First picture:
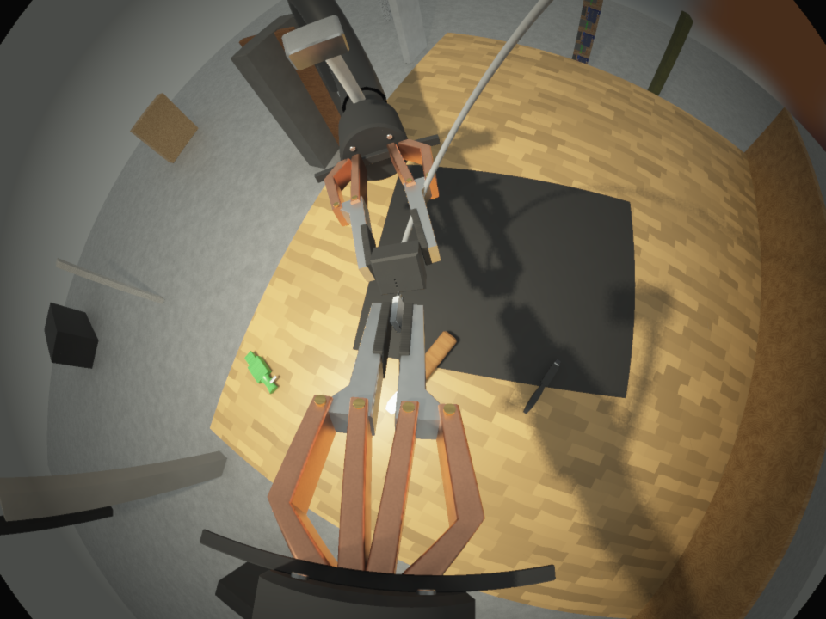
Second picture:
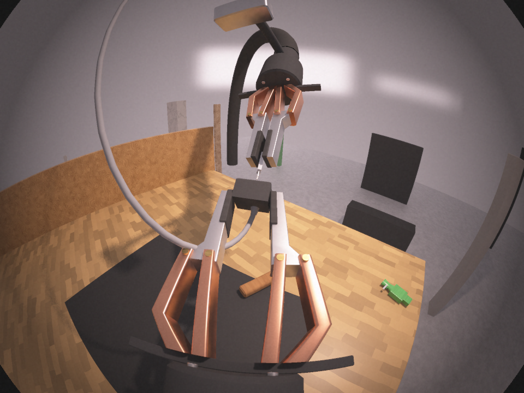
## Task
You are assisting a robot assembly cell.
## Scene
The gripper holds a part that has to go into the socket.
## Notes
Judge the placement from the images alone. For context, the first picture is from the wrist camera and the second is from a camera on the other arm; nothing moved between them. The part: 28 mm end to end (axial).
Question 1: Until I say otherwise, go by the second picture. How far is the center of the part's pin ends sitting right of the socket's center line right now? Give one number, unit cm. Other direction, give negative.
-0.4

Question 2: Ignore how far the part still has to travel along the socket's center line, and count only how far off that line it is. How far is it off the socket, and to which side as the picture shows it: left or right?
4 mm to the left

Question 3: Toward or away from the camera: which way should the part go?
Toward the camera

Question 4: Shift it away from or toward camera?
Toward

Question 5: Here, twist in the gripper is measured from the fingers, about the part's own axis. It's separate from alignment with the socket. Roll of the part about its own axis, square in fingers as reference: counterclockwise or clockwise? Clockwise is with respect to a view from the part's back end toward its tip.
counterclockwise

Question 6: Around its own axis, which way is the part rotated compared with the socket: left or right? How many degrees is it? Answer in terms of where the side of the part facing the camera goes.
Can't tell exactly from this view: probably between 9 degrees left and 20 degrees right. I'd look again from closer, or from another side.
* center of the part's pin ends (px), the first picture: (400, 294)
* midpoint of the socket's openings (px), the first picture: (395, 283)
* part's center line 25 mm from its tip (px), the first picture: (396, 323)
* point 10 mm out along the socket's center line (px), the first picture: (394, 292)
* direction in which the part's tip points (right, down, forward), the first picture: [0.05, -0.64, 0.77]
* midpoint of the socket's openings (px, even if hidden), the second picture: (258, 189)
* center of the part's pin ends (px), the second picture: (257, 177)
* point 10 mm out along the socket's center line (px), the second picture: (260, 180)
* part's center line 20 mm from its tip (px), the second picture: (261, 160)
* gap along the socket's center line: 1.2 cm
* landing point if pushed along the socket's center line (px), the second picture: (254, 189)
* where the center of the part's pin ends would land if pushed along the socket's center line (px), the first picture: (402, 282)
